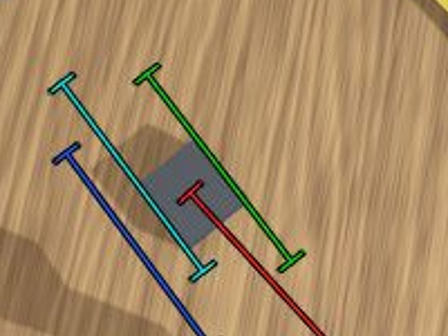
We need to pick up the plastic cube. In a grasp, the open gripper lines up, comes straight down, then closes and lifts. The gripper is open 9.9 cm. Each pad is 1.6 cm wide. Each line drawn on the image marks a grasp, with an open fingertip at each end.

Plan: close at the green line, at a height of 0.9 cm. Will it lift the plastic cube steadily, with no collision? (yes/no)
yes
